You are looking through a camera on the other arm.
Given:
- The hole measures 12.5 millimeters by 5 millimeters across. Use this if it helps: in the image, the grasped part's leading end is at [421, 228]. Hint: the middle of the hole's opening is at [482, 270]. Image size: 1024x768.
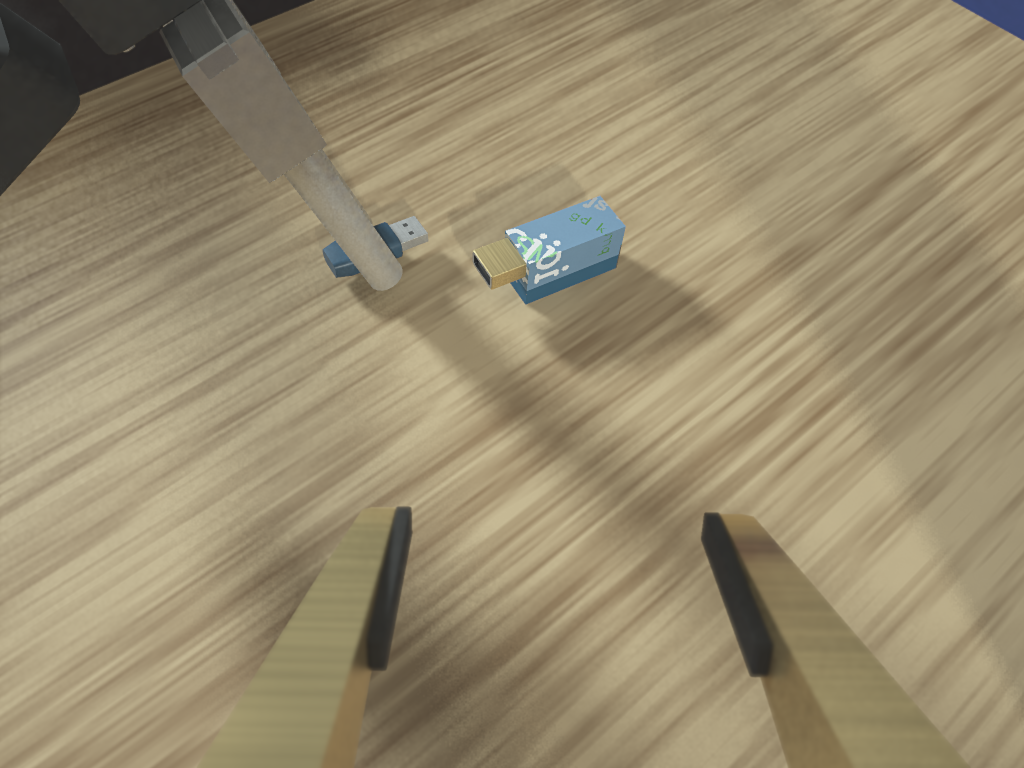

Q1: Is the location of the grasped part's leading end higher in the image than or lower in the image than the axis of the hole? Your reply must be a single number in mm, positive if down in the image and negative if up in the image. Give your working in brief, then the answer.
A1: Tip at [421, 228], hole at [482, 270]
Gap along the axis ≈ 7.4 mm
Pushed straight in, it lands at [438, 222]
Its miss has a component of 60.0 px up in the image
Scale that way ≈ 2.64 px/mm
Offset = 60.0 / 2.64 = 22.7 mm
So: -22.7

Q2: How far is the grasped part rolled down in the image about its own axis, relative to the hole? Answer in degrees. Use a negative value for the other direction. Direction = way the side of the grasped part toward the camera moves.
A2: -5

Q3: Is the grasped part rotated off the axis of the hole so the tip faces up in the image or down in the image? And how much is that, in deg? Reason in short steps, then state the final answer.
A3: Tip at [421, 228]
30 mm back along its center line: [352, 254]
If it were straight, that would be at [351, 253]
The difference has a component of 1.6 px down in the image
At about 2.65 px/mm, that's 1.6 / 2.65 = 0.6 mm
Its back end leans asin(0.6 / 30) = 1° that way, so its tip points up in the image
So: Up, 1°

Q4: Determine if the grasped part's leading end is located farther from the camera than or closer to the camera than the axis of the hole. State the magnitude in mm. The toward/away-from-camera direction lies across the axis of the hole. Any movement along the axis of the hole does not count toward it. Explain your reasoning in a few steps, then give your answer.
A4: Tip at [421, 228], hole at [482, 270]
Gap along the axis ≈ 7.4 mm
Pushed straight in, it lands at [438, 222]
Its miss has a component of 24.0 px farther from the camera
Scale that way ≈ 0.8 px/mm
Offset = 24.0 / 0.8 = 30.0 mm
So: Farther, 30.0 mm
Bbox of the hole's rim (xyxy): [474, 254, 490, 286]
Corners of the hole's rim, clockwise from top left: [474, 254], [490, 277], [489, 286], [474, 263]
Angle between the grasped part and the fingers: 71°
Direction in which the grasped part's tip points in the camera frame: [0.86, -0.40, 0.31]
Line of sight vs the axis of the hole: 71°
